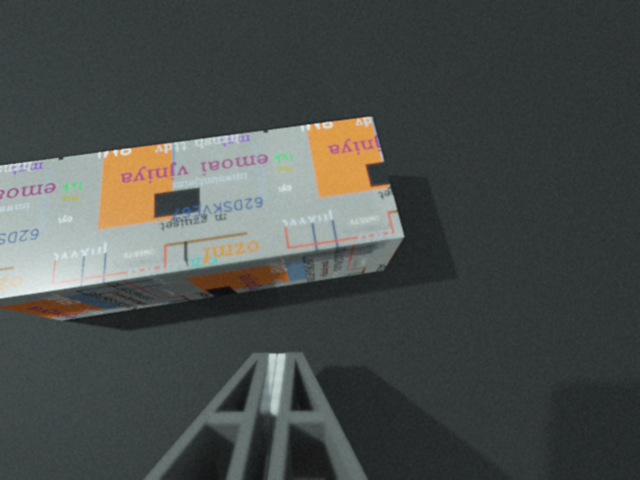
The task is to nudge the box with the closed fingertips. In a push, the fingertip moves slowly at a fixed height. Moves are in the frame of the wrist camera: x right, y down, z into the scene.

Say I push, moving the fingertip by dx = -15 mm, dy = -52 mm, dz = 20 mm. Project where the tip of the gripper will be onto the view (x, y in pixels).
(236, 173)

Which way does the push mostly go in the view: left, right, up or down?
up

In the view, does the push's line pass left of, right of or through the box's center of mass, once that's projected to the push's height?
Right of it

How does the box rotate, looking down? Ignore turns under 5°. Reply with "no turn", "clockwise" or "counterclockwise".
counterclockwise

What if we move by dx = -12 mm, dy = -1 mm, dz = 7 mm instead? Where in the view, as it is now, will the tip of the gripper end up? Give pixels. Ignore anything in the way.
(234, 360)
